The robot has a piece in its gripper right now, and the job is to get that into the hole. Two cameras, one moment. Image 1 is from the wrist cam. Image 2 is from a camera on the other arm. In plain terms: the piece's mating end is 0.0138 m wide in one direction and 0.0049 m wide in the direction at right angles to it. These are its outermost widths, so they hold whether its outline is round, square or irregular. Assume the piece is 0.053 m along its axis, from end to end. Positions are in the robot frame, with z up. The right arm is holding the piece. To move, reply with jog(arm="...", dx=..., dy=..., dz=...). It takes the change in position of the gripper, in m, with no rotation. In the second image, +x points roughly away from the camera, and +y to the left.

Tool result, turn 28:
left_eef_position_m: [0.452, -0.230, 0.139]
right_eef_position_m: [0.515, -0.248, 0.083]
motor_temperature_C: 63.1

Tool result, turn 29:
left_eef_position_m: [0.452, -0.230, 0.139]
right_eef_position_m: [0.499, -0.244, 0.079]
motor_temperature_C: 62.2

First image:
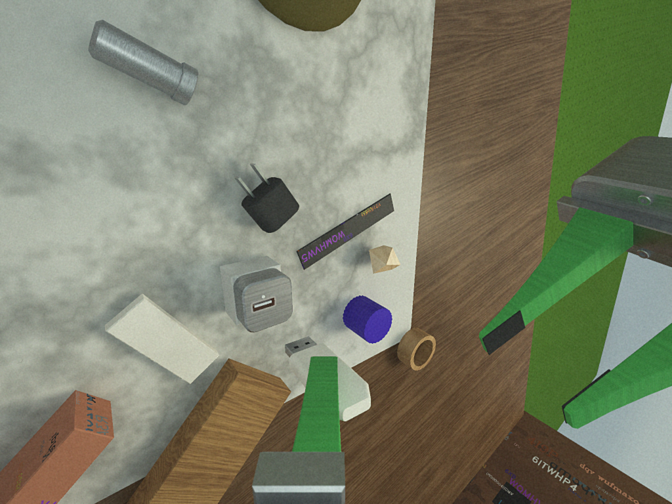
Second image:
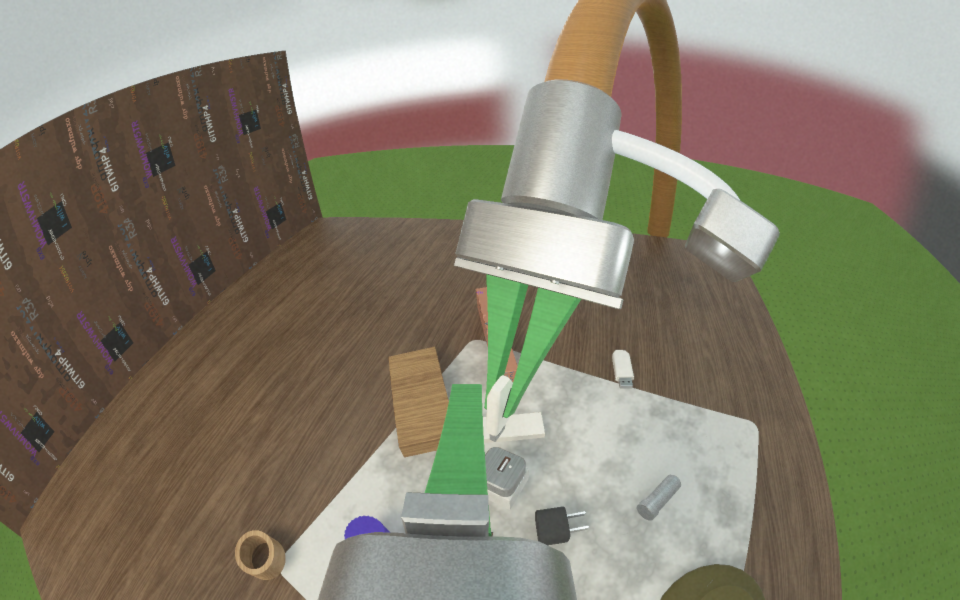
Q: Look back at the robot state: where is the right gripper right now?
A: [0.499, -0.244, 0.079]

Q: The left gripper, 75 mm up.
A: jog(arm="left", dx=0.000, dy=0.000, dz=0.075)

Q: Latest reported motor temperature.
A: 62.2 C
